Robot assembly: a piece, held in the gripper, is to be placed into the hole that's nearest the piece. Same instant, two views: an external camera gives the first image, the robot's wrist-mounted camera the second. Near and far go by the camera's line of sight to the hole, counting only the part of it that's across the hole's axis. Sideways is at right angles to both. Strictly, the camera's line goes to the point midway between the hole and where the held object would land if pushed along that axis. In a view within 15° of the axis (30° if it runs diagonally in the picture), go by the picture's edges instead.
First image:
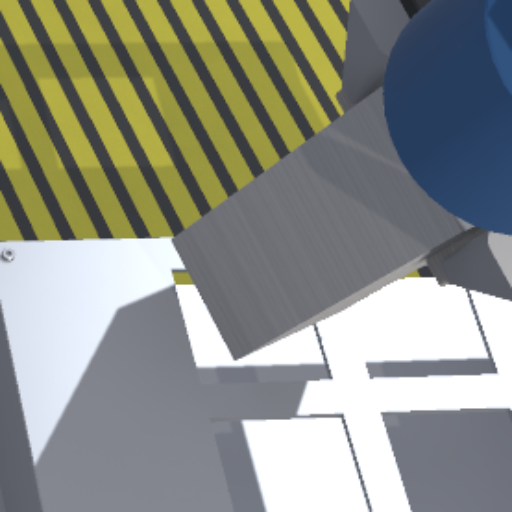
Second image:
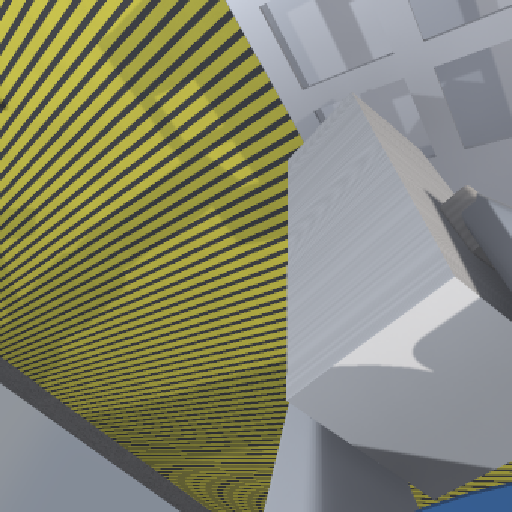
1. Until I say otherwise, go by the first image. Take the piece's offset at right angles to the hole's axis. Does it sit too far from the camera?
Yes.
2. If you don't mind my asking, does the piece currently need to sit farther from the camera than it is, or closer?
closer
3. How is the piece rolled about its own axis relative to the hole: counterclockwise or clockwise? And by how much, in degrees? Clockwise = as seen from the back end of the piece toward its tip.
23 degrees counterclockwise
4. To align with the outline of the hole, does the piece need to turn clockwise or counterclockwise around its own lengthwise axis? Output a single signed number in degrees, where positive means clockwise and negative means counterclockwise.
23
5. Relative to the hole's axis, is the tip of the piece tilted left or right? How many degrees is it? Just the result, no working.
15 degrees left
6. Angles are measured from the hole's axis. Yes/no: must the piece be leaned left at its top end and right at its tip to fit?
yes
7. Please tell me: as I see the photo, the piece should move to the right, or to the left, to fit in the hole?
To the right
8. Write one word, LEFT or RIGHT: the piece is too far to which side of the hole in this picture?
LEFT
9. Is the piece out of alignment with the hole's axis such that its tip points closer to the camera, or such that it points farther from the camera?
Farther
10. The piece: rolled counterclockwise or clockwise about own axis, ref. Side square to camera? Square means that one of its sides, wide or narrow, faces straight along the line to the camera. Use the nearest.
Clockwise
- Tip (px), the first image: (256, 275)
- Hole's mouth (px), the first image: (251, 323)
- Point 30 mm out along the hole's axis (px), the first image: (282, 267)
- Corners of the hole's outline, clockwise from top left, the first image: (170, 268), (298, 265), (333, 379), (201, 384)
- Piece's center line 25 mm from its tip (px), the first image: (296, 250)
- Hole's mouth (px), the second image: (373, 133)
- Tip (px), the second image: (352, 155)
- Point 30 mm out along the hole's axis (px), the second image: (368, 172)
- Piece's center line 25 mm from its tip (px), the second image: (361, 179)
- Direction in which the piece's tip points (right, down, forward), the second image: [0.12, -0.40, 0.91]
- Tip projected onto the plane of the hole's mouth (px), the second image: (355, 139)
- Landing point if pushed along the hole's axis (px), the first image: (243, 299)
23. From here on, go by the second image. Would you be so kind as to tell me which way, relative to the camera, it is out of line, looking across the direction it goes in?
Away from the camera
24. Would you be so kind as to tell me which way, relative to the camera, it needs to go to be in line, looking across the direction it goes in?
Toward the camera
